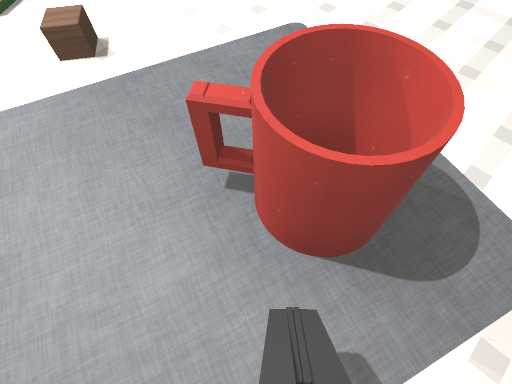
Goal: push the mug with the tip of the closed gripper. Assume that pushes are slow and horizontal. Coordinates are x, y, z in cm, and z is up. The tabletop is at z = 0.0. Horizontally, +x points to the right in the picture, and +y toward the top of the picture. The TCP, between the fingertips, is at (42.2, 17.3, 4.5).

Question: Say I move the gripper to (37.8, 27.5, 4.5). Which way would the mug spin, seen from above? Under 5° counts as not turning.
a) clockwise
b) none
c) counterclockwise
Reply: a

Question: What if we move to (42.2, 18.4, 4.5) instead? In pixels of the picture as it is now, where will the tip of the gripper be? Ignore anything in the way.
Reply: (289, 288)

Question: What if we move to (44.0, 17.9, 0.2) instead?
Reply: (321, 323)

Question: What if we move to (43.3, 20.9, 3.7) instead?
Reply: (313, 230)

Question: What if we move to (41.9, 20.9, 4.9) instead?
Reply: (279, 218)

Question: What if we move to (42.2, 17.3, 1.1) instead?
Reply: (284, 334)
